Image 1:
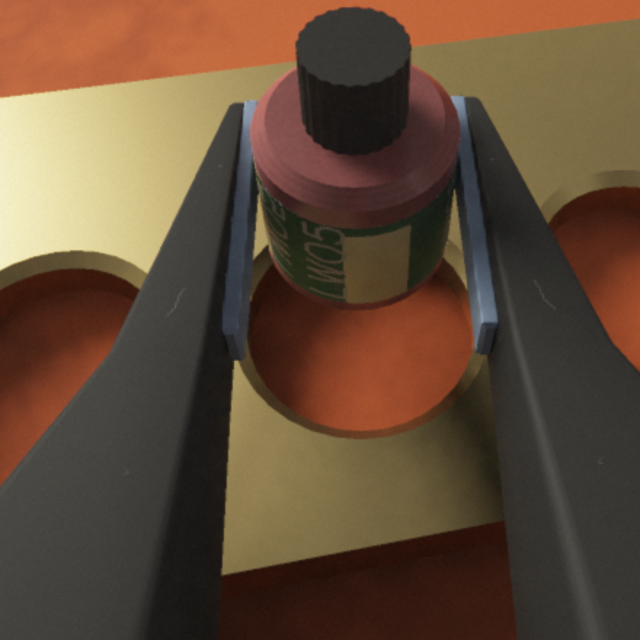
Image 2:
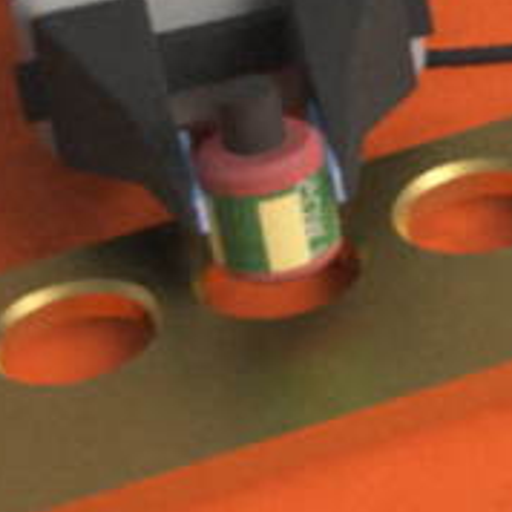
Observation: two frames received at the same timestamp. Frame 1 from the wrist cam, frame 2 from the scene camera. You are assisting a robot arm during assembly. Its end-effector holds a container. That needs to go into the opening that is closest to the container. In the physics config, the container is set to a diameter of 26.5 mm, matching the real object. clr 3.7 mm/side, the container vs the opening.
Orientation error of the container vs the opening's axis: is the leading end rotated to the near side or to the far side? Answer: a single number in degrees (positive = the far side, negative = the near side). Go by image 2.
-4

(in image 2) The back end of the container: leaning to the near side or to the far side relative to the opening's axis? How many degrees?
Far side, 4°

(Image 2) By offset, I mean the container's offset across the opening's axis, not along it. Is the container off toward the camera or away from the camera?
toward the camera

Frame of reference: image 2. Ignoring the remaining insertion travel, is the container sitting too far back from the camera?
No.

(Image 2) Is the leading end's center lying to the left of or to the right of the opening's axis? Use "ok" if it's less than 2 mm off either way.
ok

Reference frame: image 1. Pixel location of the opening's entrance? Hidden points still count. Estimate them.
(360, 310)

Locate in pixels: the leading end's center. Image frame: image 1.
(357, 235)

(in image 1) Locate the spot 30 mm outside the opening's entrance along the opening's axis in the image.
(357, 176)

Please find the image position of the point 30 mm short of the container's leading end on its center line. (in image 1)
(354, 99)

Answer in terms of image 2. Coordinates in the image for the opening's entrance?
(279, 266)

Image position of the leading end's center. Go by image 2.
(279, 257)

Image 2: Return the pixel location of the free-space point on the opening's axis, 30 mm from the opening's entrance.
(254, 144)

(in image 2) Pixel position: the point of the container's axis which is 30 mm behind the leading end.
(253, 129)

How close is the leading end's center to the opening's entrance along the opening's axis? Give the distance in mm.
7.2 mm

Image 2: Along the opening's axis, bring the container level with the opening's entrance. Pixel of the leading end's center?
(285, 286)

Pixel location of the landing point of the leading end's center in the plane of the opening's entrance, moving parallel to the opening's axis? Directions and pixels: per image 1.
(358, 263)
